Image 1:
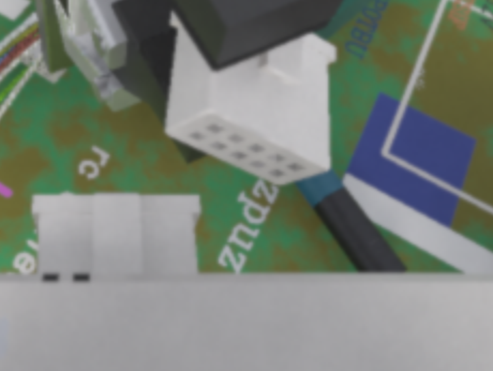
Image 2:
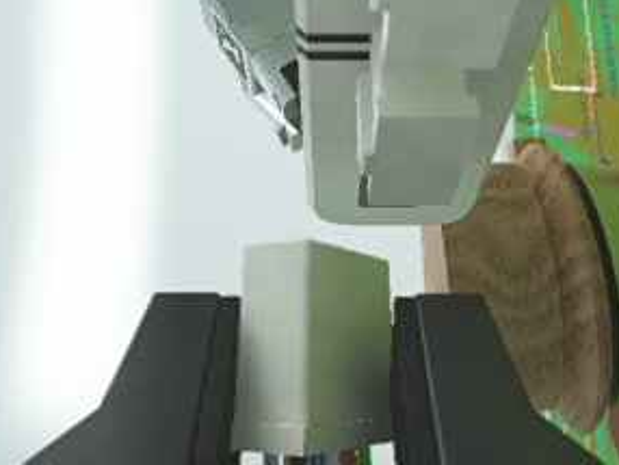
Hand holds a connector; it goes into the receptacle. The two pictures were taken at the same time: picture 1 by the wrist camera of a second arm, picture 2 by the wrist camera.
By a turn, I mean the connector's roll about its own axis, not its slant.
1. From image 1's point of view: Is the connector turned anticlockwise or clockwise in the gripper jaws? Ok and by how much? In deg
Clockwise, 31°
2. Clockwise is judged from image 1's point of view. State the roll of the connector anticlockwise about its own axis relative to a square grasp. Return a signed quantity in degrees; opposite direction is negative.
-31
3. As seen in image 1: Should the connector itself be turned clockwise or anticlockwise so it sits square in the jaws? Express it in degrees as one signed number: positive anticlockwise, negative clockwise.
31
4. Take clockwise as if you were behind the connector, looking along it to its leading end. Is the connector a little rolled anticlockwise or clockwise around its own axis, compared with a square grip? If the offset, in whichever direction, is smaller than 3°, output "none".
Anticlockwise
